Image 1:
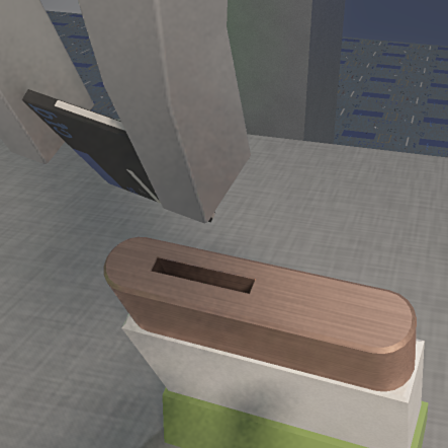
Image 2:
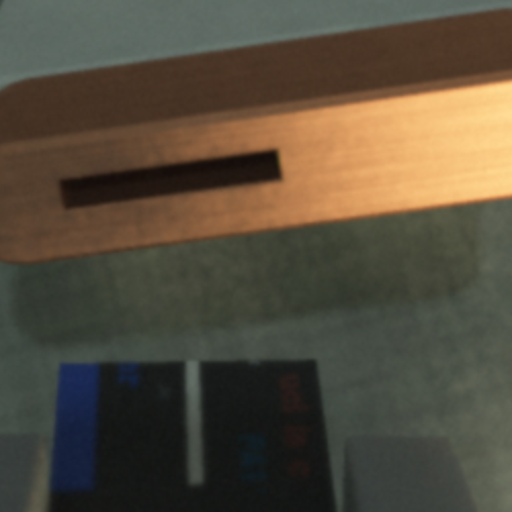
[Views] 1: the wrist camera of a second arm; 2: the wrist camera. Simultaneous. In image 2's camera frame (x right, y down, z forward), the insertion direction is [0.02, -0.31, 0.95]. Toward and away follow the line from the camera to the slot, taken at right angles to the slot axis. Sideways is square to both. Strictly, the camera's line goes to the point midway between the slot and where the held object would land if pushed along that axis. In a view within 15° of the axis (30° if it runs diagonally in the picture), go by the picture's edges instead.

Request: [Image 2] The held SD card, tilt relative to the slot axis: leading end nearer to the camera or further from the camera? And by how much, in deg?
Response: nearer, 13°
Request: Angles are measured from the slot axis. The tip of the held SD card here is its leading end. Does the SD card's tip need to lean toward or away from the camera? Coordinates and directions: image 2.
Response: It needs to lean away from the camera.
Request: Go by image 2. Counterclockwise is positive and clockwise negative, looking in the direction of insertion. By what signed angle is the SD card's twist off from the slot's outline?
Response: -9°
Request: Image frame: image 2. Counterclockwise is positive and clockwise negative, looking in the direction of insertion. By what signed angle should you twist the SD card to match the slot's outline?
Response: +9°
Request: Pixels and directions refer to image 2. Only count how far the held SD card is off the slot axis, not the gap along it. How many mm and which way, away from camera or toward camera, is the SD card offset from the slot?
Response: 3.0 mm away from the camera.
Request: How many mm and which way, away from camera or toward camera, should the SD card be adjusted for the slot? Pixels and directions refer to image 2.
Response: 3.0 mm toward the camera.
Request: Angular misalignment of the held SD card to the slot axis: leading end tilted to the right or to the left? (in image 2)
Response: left
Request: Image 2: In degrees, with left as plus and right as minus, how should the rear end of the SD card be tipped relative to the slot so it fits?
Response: +2°
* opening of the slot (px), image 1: [201, 274]
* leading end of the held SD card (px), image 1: [160, 198]
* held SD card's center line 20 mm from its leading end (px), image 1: [117, 150]
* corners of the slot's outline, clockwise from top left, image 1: [157, 257], [254, 279], [249, 293], [150, 270]
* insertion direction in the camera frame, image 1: [0.15, 0.51, 0.85]
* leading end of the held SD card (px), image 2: [188, 367]
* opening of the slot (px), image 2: [170, 180]
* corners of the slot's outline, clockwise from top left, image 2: [58, 180], [277, 149], [281, 180], [64, 210]
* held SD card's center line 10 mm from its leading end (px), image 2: [190, 449]
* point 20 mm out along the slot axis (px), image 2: [165, 259]
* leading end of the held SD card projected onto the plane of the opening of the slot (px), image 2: [192, 204]
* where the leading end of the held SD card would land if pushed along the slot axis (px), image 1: [204, 288]
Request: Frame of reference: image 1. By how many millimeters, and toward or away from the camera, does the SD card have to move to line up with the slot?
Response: 3.9 mm away from the camera.
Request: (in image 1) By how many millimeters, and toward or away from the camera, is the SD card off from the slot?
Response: 3.9 mm toward the camera.
